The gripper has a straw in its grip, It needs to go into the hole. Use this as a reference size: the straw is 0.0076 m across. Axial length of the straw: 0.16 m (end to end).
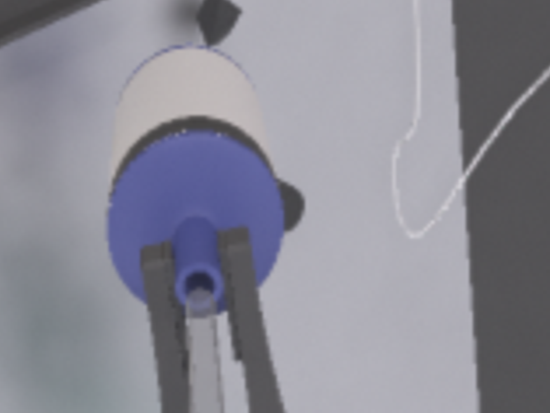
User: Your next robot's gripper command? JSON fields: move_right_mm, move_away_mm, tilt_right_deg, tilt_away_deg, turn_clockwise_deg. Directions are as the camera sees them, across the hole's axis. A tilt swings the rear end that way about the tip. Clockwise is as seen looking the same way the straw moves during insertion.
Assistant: {"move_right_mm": 0.0, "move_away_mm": 0.0, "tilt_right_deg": 0, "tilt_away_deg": 0, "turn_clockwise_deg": 0}
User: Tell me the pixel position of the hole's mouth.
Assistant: (199, 286)
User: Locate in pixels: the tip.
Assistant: (200, 303)
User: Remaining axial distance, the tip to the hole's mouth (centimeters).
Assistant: 0.97 cm
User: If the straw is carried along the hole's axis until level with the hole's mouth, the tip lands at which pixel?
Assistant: (199, 286)
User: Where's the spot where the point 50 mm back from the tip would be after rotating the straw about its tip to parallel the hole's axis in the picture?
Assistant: (207, 405)
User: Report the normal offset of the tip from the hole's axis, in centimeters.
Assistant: 0.00 cm
